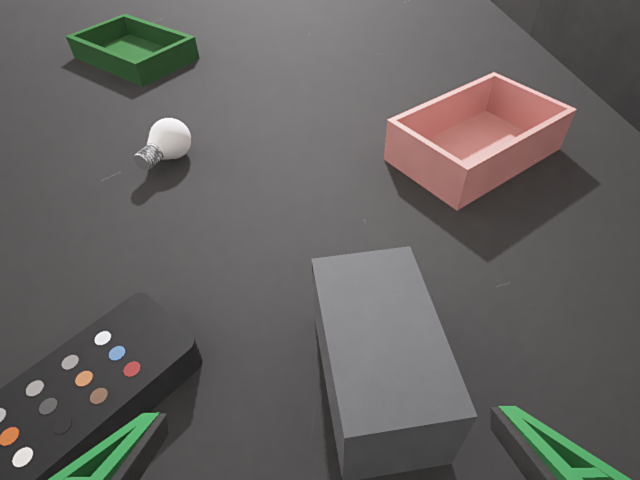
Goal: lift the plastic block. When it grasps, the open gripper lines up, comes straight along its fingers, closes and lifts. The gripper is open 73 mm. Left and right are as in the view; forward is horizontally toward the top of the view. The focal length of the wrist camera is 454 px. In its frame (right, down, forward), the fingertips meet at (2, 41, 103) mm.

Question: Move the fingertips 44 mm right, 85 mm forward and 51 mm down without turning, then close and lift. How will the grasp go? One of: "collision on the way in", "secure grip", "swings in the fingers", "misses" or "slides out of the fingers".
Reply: collision on the way in
